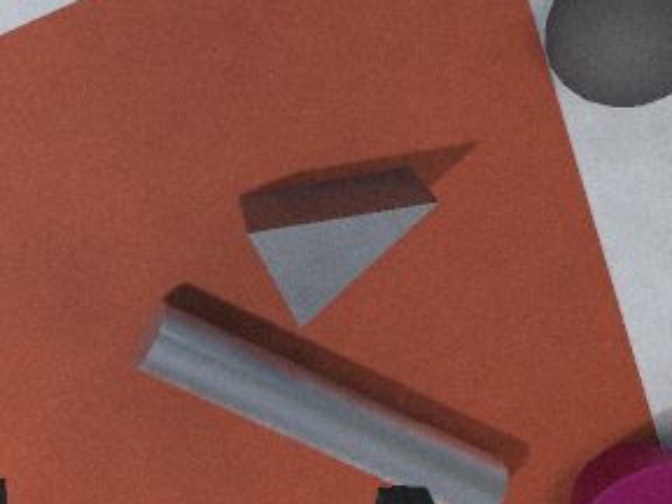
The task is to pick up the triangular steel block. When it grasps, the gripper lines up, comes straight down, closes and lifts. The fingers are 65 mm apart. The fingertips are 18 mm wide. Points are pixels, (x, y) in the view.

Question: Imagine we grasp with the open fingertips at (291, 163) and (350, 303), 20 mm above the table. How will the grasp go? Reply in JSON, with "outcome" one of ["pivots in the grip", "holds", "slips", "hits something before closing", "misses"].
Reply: {"outcome": "holds"}
